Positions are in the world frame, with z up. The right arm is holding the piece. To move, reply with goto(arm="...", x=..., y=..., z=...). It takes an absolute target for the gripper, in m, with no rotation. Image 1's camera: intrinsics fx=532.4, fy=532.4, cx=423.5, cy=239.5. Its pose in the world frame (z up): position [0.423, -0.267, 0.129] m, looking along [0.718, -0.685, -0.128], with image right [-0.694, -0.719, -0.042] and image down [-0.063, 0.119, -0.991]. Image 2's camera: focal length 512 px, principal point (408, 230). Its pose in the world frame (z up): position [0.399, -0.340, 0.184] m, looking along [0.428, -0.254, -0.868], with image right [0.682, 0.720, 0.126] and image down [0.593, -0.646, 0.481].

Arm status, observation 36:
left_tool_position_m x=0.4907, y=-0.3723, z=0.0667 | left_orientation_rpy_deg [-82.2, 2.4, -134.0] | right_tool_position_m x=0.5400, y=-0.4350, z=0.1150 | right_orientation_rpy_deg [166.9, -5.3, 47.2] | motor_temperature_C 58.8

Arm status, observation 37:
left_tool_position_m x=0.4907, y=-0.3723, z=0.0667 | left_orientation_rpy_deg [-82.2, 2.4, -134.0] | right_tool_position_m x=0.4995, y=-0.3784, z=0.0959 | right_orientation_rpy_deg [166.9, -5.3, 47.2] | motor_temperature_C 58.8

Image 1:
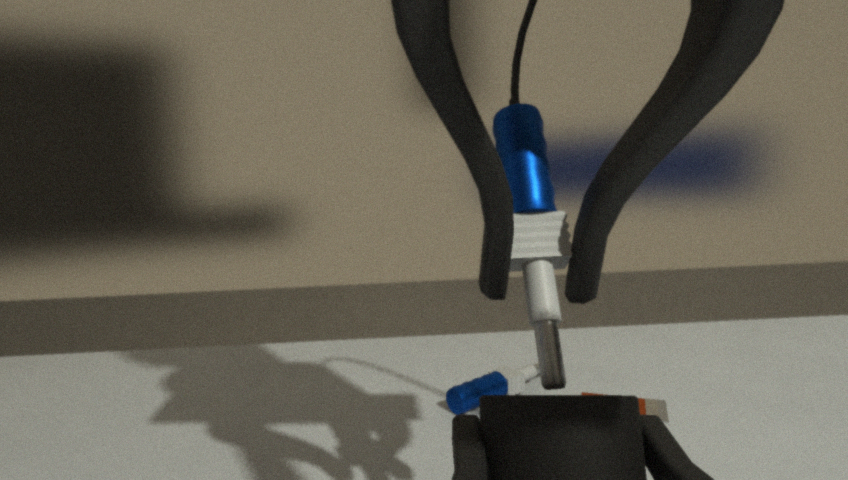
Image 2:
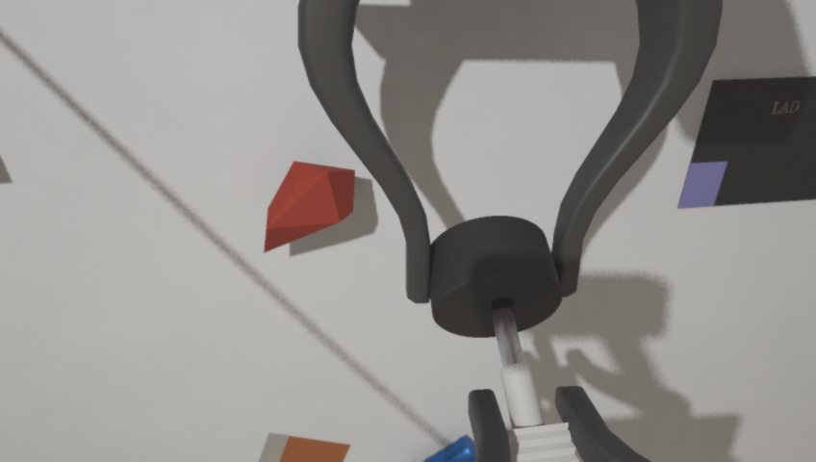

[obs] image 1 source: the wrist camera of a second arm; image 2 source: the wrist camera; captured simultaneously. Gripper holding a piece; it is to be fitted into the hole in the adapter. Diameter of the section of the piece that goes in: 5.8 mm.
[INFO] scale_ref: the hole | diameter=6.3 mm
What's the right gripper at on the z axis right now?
0.0959 m
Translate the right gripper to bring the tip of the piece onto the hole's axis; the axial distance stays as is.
goto(arm="right", x=0.4986, y=-0.3772, z=0.0965)
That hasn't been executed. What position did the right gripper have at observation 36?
x=0.5400, y=-0.4350, z=0.1150
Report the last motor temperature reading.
58.8 C
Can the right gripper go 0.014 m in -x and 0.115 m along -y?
goto(arm="right", x=0.4855, y=-0.4934, z=0.0959)
